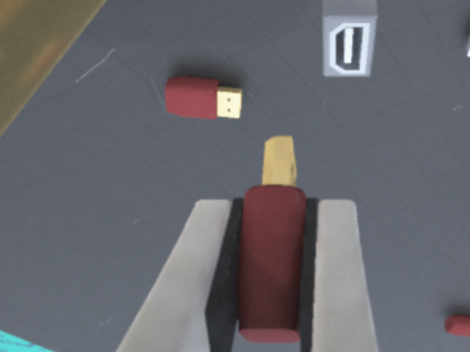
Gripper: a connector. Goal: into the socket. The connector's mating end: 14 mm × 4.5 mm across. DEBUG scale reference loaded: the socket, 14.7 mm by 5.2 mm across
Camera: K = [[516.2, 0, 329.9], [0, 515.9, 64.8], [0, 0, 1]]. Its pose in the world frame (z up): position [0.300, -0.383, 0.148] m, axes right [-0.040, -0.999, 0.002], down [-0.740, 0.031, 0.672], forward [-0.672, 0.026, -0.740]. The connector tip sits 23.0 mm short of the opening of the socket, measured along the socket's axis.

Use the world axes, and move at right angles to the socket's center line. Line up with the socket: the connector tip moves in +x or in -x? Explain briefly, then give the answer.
Move right ≈ 12.2 mm, along [-0.07, -1.00, -0.01]
Move away from the camera ≈ 0.4 mm, along [-0.97, 0.07, -0.22]
x: 12.2 × -0.07 + 0.4 × -0.97 = -1.2 mm
Answer: -x

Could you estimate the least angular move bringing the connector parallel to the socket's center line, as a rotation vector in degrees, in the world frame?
[0, 0, 0]

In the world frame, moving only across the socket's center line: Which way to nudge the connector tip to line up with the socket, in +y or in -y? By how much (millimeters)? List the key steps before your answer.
Move right ≈ 12.2 mm, along [-0.07, -1.00, -0.01]
Move away from the camera ≈ 0.4 mm, along [-0.97, 0.07, -0.22]
y: 12.2 × -1.0 + 0.4 × 0.07 = -12.2 mm
Answer: 12.2 mm -y

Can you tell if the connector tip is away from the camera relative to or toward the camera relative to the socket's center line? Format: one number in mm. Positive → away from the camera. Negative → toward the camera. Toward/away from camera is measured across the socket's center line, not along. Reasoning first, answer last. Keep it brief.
Tip at (281, 153), socket at (348, 49)
Gap along the axis ≈ 23.0 mm
Pushed straight in, it lands at (287, 47)
Its miss has a component of 1.2 px toward the camera
Scale that way ≈ 2.98 px/mm
Offset = 1.2 / 2.98 = 0.4 mm
Answer: -0.4

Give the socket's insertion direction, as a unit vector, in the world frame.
[0.22, -0.01, -0.97]

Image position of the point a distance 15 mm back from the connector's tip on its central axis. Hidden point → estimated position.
(276, 240)

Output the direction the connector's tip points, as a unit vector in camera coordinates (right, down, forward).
[0.00, -0.82, 0.57]

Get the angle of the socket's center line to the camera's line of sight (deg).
53

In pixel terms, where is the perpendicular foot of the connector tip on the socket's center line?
(351, 155)
